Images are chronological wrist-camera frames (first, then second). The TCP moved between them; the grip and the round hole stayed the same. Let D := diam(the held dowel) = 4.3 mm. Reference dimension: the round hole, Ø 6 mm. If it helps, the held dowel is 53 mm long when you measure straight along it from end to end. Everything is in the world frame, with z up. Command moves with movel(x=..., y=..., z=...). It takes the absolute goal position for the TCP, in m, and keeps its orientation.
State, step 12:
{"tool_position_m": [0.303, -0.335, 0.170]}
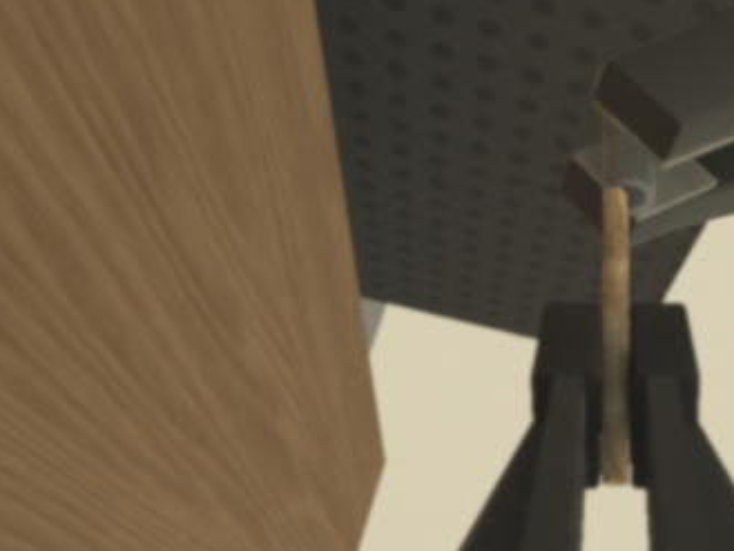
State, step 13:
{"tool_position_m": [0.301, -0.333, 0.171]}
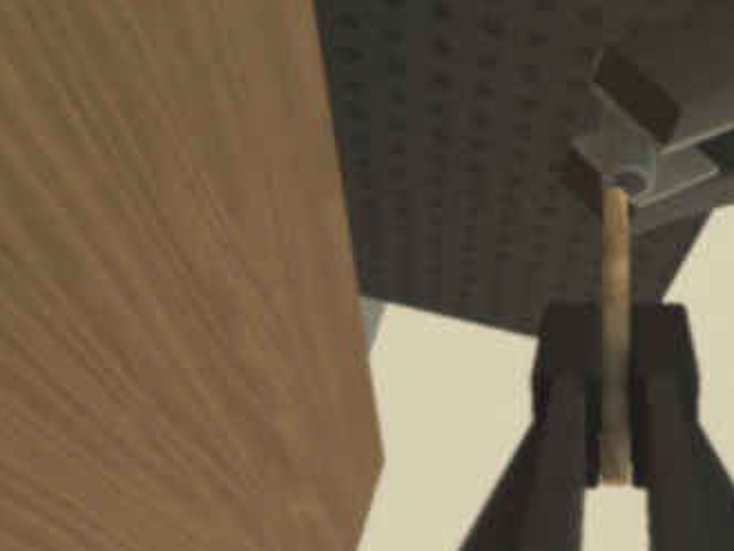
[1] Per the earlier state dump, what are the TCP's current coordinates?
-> [0.301, -0.333, 0.171]

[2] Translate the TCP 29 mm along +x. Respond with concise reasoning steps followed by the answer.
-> Now at [0.301, -0.333, 0.171]
Move by [0.029, 0.000, 0.000]
x: 0.301 + 0.029 = 0.330
y: -0.333 + 0.000 = -0.333
z: 0.171 + 0.000 = 0.171
Answer: movel(x=0.330, y=-0.333, z=0.171)
